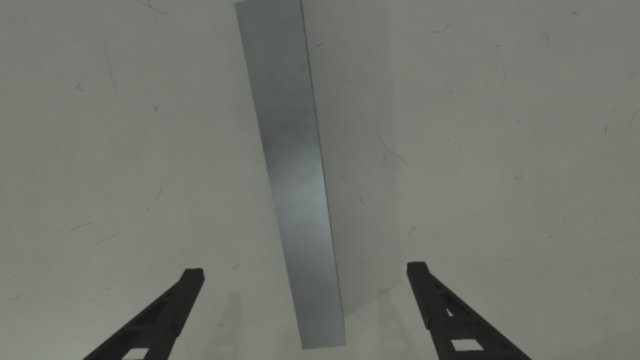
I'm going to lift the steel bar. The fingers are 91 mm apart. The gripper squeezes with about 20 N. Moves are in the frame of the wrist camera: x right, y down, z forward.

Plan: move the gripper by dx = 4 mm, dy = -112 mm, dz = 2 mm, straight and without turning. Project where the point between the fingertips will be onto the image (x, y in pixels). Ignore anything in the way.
(313, 23)

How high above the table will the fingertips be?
41 mm

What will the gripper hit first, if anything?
Nothing
